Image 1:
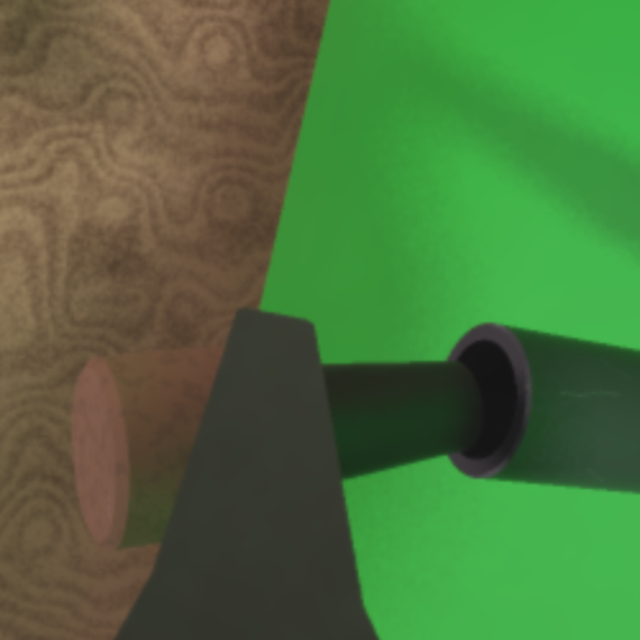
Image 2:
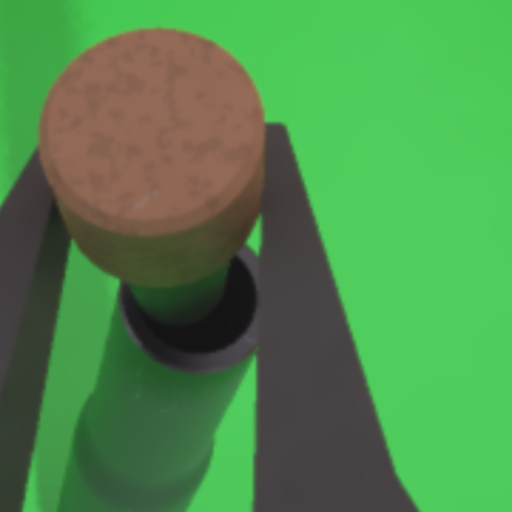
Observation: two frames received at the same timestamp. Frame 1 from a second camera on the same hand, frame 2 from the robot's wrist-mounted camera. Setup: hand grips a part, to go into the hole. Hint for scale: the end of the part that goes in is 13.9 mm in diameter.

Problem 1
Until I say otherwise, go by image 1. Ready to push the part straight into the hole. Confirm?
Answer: Not yet. Swing the part's rear end 12.6° up in the image, pivoting on its leading end. Shift the part 1.1 mm up in the image and 2.4 mm toward the camera. Then push it straight in.
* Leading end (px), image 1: [457, 405]
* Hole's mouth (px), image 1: [478, 398]
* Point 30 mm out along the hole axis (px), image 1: [251, 367]
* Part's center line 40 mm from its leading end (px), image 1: [132, 448]
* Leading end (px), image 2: [179, 279]
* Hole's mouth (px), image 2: [197, 294]
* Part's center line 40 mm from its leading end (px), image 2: [154, 141]
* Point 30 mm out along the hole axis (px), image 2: [243, 171]
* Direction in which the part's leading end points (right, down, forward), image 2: [-0.02, 0.53, 0.85]
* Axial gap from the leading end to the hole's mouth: 1.3 mm
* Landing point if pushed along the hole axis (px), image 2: [178, 283]
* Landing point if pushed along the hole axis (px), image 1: [465, 406]
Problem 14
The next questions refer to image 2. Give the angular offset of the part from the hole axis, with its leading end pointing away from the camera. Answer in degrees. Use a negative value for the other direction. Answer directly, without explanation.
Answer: 9.7
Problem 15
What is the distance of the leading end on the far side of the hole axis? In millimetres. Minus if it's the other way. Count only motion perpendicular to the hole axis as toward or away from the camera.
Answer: 0.4
